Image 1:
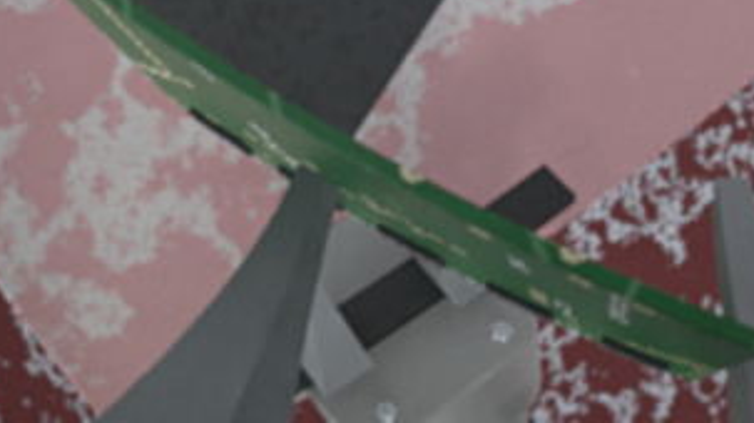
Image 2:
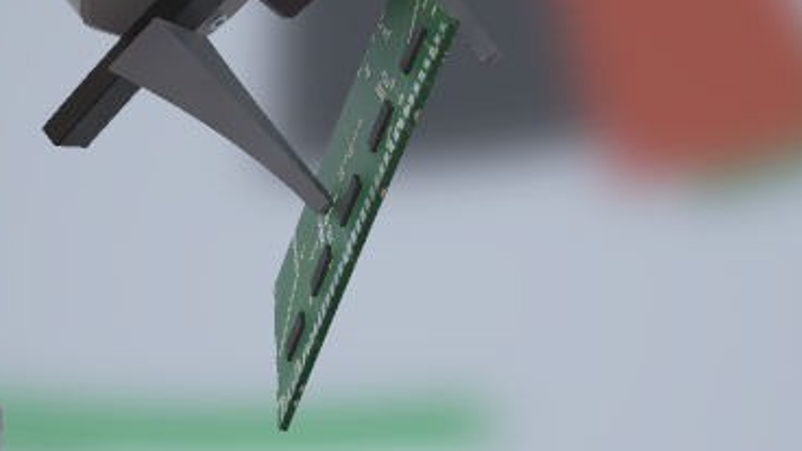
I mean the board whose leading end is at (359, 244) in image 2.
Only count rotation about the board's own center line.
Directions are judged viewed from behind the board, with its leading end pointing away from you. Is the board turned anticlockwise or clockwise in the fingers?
clockwise

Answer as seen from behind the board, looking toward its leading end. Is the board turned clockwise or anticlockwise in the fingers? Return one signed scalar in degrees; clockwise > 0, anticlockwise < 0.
25

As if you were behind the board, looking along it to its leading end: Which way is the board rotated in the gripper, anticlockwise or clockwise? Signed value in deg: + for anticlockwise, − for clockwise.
-25

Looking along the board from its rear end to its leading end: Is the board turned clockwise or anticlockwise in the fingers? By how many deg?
clockwise, 25 deg
